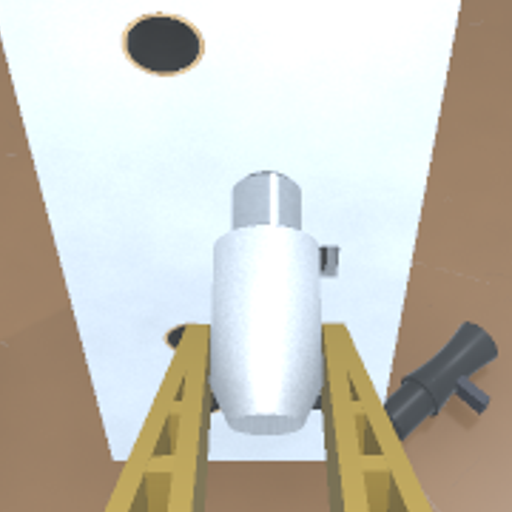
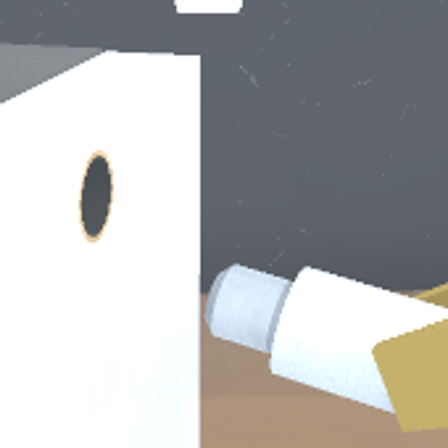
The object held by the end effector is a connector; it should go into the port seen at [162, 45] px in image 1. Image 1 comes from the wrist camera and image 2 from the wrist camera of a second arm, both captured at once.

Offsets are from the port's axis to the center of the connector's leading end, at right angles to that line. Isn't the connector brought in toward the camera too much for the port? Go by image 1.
No

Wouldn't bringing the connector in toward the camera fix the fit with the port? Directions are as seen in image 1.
Yes

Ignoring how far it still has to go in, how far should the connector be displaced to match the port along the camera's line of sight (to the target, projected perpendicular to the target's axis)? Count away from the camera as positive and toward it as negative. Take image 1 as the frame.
-21 mm

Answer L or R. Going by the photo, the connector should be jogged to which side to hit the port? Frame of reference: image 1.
L

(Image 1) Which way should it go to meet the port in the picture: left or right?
Left

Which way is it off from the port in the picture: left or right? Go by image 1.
Right

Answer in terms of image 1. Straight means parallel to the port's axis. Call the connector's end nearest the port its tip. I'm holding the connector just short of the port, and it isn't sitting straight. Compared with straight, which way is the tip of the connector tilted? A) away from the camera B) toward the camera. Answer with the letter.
B
